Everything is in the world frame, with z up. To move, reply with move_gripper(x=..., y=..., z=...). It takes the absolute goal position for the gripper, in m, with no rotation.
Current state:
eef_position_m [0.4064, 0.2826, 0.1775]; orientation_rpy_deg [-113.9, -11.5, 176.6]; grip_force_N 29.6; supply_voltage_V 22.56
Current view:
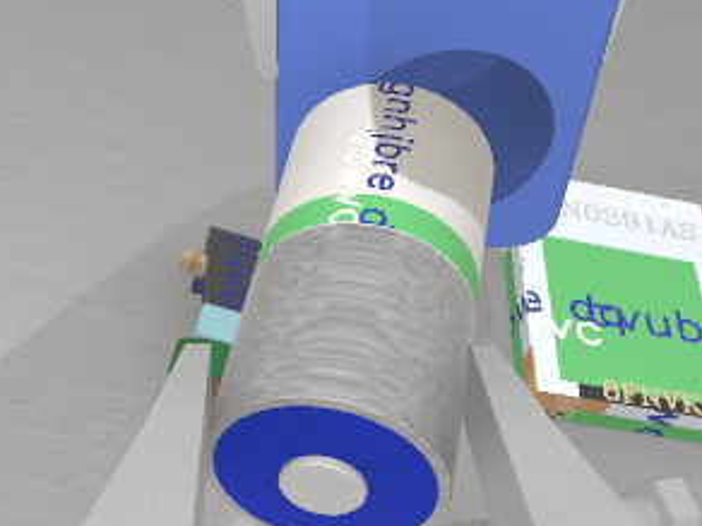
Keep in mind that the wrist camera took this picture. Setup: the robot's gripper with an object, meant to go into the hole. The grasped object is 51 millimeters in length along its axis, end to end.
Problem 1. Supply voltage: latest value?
22.56 V
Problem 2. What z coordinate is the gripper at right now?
0.1775
